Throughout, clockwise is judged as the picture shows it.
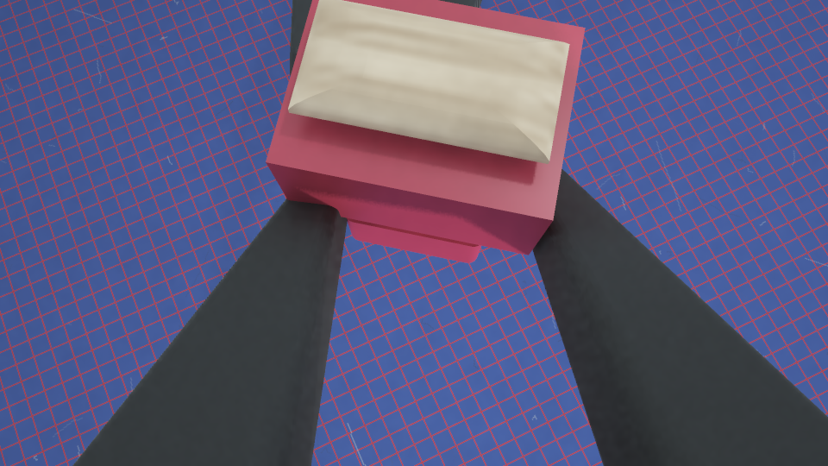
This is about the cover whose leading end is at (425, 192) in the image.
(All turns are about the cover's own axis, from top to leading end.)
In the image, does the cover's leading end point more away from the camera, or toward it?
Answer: Away
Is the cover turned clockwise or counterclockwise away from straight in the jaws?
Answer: Clockwise
